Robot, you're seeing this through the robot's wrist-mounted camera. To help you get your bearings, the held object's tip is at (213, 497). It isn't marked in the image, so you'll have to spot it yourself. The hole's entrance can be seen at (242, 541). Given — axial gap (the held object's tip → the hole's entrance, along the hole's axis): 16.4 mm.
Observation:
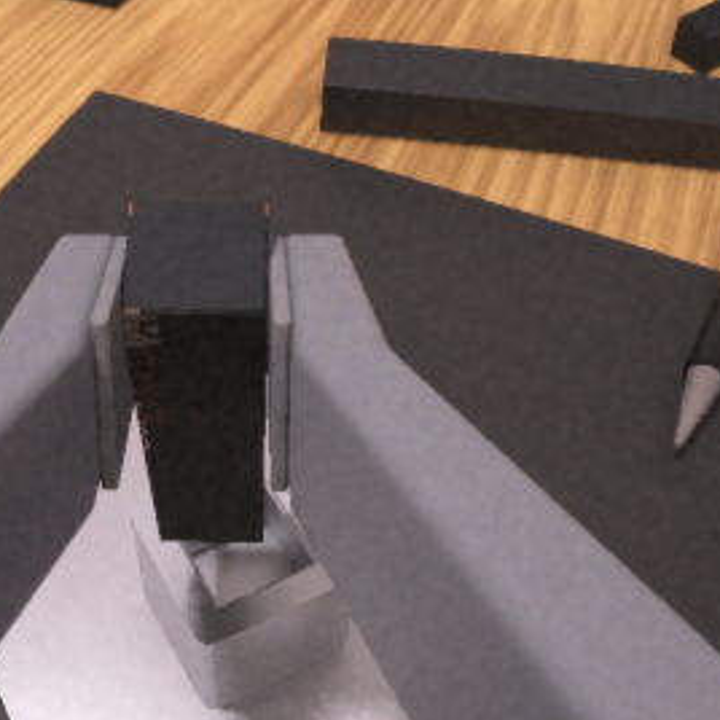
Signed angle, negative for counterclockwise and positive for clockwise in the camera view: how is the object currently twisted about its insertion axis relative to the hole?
28°
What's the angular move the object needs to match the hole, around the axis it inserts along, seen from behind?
28 degrees counterclockwise
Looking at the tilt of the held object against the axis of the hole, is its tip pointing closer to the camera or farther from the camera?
Farther
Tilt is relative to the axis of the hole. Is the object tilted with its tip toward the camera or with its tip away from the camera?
It's tilted 8° with its tip away from the camera.
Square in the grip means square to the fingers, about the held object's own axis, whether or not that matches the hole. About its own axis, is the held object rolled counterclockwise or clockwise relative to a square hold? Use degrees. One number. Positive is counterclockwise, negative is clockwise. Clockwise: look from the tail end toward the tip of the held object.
-1
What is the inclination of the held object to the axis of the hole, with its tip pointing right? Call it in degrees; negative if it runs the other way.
0
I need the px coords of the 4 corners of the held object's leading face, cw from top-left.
(168, 454), (261, 456), (260, 541), (163, 539)
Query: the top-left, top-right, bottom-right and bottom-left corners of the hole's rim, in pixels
(172, 522), (264, 483), (314, 560), (219, 604)
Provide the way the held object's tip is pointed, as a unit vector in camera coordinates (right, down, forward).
[0.01, 0.62, 0.78]
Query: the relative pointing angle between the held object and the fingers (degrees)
59°
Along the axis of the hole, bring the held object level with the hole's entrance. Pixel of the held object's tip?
(215, 550)
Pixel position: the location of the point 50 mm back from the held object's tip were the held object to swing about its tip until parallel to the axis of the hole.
(203, 265)
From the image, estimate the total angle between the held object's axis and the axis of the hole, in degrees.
8°
